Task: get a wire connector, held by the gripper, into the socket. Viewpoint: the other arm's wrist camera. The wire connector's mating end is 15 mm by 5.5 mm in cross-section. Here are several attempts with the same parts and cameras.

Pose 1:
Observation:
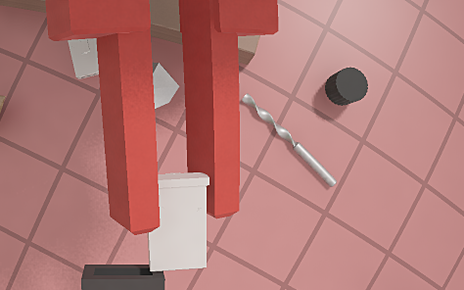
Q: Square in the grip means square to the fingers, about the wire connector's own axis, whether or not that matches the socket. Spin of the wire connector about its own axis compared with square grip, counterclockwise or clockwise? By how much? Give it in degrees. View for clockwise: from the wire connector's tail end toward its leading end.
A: Clockwise, 21°
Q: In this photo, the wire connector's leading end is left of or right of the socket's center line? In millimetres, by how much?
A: Right, 15 mm
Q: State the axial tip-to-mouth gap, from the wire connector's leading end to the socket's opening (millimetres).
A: 1 mm

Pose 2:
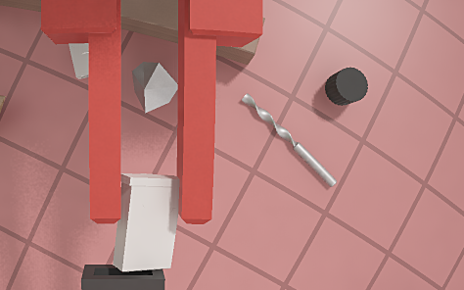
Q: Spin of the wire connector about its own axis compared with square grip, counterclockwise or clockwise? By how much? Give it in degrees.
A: Counterclockwise, 27°
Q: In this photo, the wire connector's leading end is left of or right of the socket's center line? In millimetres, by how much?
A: Right, 5 mm
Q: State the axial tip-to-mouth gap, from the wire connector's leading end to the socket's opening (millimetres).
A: 1 mm

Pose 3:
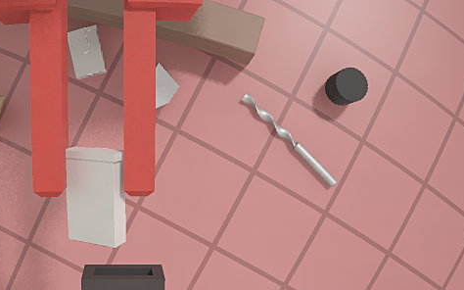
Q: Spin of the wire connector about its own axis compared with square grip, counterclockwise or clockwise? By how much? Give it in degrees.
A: Clockwise, 32°
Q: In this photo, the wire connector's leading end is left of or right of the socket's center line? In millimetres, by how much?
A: Left, 7 mm
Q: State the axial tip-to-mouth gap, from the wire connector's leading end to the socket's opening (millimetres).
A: 8 mm

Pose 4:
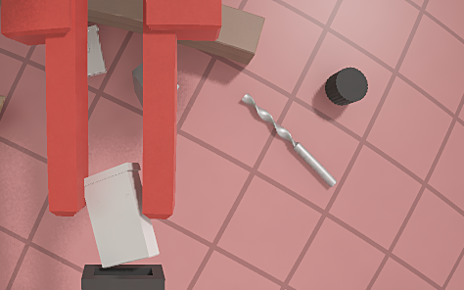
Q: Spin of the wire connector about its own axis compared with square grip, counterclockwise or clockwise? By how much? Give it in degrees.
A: Clockwise, 25°
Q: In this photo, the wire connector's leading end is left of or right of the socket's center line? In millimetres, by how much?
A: Right, 2 mm
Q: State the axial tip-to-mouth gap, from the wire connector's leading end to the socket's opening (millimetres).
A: 3 mm

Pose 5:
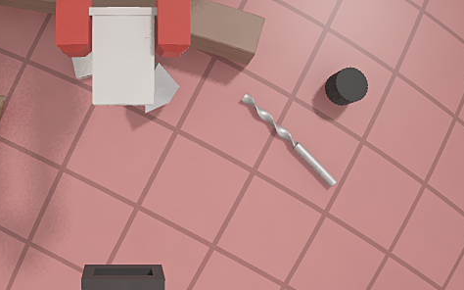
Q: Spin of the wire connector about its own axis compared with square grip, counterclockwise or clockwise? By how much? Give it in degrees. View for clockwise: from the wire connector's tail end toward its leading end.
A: 0°
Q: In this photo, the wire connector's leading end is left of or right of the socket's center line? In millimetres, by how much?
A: 0 mm
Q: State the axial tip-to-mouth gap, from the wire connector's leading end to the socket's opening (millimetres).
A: 44 mm

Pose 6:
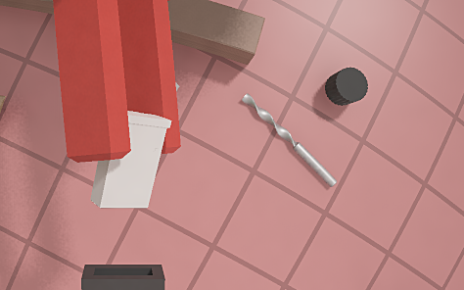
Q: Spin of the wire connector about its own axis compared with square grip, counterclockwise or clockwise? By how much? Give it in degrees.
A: Clockwise, 21°
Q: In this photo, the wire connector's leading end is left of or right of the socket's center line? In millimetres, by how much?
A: Left, 1 mm
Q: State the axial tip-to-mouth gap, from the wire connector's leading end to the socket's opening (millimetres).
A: 17 mm

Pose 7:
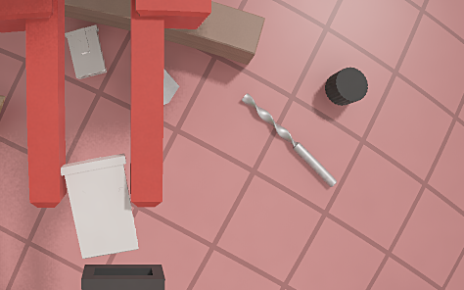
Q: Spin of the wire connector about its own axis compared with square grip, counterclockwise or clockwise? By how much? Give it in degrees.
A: 0°
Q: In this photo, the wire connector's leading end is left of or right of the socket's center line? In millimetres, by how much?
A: Left, 3 mm
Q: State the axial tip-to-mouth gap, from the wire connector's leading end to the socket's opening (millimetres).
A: 5 mm

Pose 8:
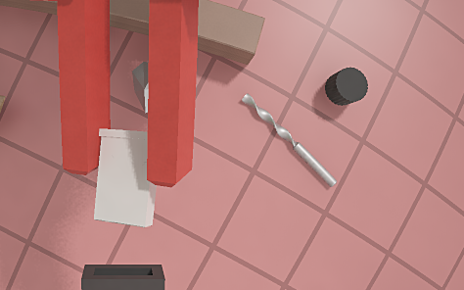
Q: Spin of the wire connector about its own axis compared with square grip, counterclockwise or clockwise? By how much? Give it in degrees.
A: Clockwise, 1°
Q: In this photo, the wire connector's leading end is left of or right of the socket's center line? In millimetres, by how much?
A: 0 mm
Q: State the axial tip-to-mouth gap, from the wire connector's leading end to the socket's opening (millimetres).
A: 12 mm
